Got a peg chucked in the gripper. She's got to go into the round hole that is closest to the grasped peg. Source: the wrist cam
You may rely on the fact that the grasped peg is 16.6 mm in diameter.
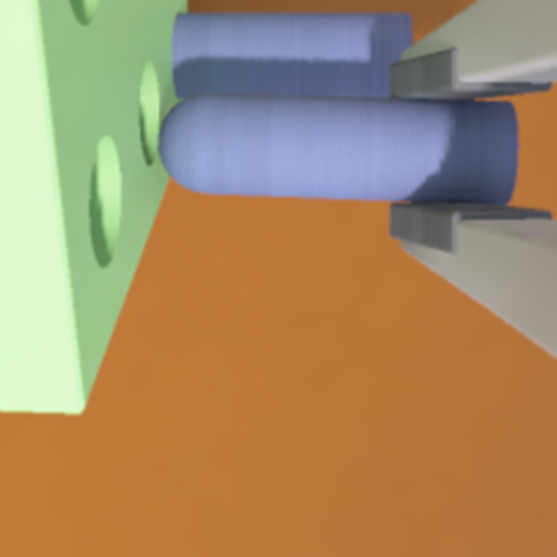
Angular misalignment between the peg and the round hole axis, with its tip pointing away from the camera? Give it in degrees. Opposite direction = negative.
0
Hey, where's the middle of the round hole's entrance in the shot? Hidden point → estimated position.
(150, 114)
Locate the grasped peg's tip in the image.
(159, 141)
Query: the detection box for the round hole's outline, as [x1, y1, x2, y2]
[139, 61, 159, 166]
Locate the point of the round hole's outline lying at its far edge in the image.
(159, 114)
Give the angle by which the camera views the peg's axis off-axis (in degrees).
80 deg
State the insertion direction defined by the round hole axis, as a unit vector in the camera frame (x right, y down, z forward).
[-1.00, -0.01, 0.09]
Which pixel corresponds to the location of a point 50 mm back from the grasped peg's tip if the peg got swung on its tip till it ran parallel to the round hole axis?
(467, 144)
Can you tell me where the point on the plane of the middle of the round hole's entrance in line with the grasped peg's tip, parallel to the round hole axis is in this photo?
(152, 141)
